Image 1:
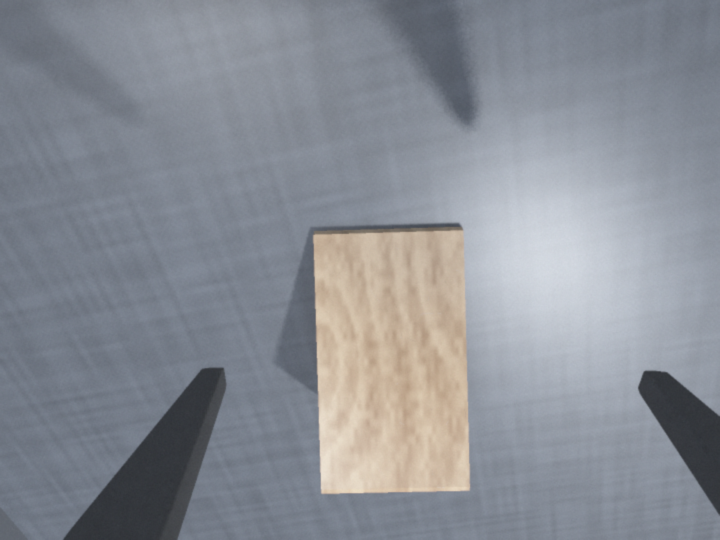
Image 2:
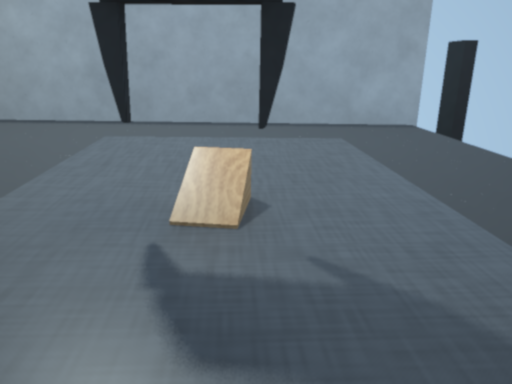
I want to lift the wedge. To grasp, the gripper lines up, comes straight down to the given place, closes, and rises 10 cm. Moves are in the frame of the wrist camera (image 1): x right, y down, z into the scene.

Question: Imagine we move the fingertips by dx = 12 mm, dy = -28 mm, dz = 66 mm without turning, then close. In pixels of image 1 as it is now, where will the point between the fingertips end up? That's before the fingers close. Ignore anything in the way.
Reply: (439, 259)

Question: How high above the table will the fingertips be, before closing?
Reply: 3 mm

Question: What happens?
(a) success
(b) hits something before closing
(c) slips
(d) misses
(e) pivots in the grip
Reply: a
